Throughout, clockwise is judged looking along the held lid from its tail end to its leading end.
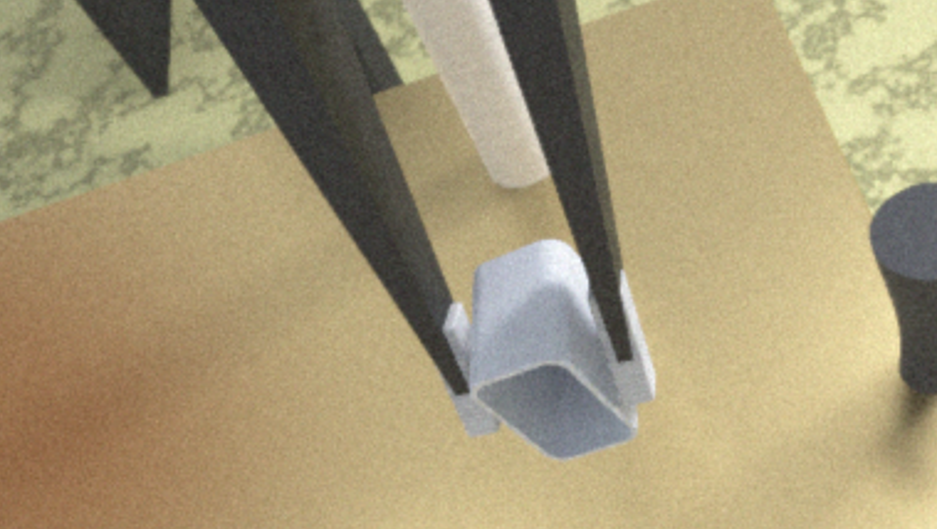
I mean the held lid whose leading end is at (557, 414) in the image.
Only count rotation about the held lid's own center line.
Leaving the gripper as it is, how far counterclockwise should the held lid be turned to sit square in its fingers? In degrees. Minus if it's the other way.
+13.6
